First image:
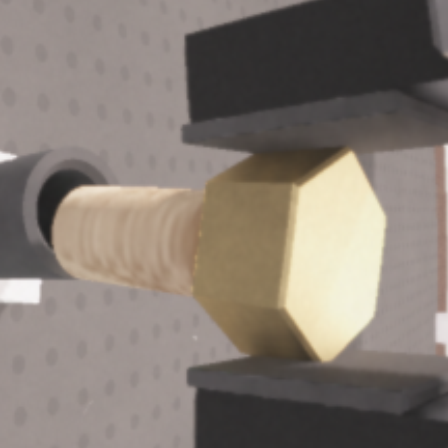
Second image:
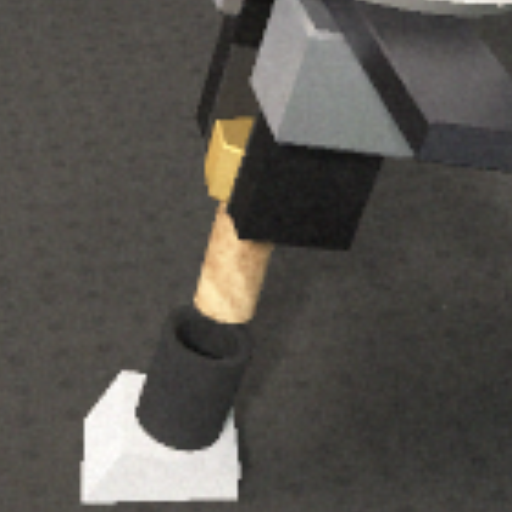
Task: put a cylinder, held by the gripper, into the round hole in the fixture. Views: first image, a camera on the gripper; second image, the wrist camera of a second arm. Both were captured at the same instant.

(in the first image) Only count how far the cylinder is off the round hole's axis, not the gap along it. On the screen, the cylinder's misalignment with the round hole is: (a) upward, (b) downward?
(b) downward

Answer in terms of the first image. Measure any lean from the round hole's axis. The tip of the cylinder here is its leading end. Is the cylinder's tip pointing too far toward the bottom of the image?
No

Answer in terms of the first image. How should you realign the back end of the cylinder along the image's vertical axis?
Tilt it up

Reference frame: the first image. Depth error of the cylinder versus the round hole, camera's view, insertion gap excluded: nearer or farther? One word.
nearer

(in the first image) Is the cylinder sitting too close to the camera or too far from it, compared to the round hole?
Too close

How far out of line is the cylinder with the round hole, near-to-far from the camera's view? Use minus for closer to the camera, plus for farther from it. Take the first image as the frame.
-2.6 mm
